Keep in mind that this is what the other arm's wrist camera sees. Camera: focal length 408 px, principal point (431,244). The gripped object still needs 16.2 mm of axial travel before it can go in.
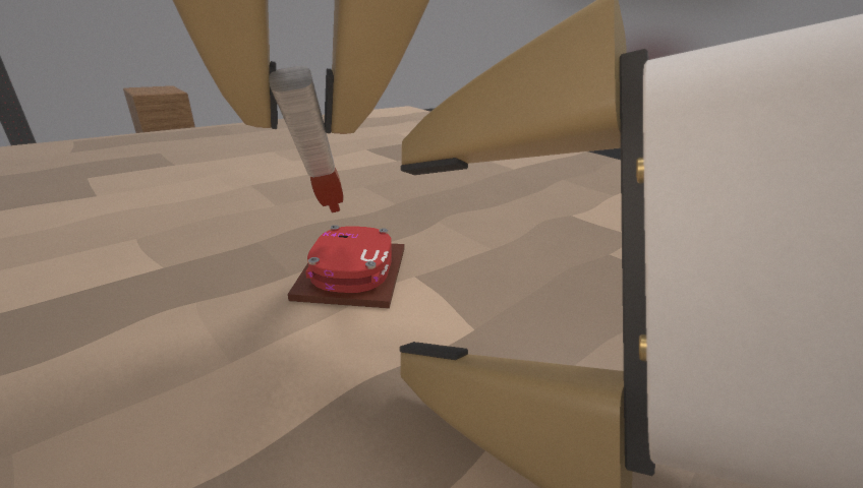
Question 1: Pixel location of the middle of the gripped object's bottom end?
(335,210)
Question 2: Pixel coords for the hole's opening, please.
(343,236)
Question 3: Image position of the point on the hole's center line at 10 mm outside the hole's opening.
(342,218)
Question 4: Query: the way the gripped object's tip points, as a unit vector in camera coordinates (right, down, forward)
[-0.01, 0.50, 0.86]
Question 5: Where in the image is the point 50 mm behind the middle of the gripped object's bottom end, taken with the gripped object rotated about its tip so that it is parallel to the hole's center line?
(327,97)
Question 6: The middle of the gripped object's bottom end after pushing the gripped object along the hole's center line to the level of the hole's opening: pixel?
(337,241)
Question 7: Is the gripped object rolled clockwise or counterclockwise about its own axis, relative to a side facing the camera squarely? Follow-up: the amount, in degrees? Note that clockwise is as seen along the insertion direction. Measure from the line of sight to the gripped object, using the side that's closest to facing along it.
Hard to tell from this view: probably between 22° clockwise and 26° counterclockwise. A closer look or another angle would help.
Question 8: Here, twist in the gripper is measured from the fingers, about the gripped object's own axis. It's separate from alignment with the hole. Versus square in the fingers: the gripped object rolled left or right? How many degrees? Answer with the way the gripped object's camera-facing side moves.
Hard to tell from this view: probably between 23° left and 24° right. A closer look or another angle would help.
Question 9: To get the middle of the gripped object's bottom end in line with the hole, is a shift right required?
Yes
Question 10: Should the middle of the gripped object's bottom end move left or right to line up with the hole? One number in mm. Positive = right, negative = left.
3
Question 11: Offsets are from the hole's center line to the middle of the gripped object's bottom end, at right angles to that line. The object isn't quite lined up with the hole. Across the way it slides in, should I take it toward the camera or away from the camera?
away
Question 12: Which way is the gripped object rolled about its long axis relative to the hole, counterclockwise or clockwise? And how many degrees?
Unclear from this view: somewhere between 1° clockwise and 46° counterclockwise. A closer look or another angle would help.
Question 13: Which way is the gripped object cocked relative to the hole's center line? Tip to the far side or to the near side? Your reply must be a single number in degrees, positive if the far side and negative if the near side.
31
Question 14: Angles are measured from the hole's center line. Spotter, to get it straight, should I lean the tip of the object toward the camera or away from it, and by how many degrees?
Toward the camera, 31°
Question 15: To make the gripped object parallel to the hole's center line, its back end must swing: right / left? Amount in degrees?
Right, 8°
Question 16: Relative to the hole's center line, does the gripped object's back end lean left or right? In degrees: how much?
Left, 8°
